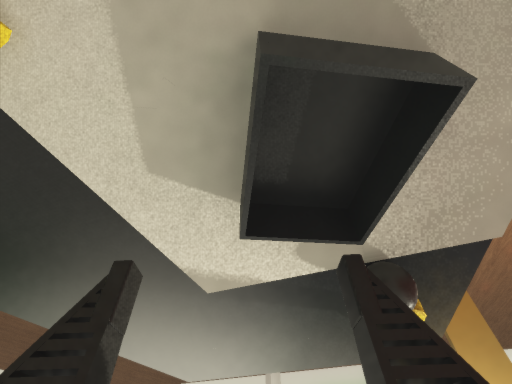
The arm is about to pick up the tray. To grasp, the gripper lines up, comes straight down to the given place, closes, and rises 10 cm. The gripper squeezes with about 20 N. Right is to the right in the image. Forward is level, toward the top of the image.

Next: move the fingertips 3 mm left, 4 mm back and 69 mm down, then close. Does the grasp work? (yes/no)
yes
